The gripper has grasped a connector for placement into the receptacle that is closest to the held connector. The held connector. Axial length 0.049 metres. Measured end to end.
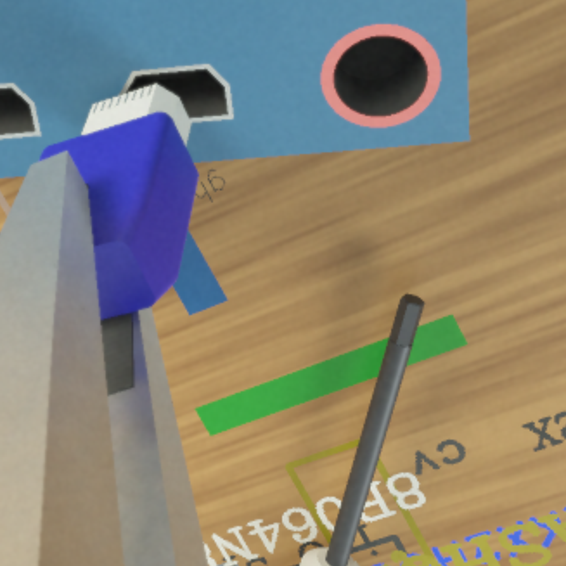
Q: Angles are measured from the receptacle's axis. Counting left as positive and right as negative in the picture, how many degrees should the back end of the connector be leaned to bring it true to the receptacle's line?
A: -4°
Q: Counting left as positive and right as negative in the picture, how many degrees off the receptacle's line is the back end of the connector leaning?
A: 4°
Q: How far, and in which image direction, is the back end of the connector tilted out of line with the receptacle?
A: 4° to the left
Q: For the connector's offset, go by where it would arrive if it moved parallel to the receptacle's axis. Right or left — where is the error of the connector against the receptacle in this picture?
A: Left
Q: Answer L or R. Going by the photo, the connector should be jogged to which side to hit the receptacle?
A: R
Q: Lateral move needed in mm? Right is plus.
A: 6.2 mm
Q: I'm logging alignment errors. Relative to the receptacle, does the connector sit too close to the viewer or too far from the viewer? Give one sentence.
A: It sits too far from the viewer.
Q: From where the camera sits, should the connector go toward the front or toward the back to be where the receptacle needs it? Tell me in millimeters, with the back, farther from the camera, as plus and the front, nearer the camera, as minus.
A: -3.9 mm
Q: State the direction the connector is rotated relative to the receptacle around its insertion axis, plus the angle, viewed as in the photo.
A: counterclockwise, 16°
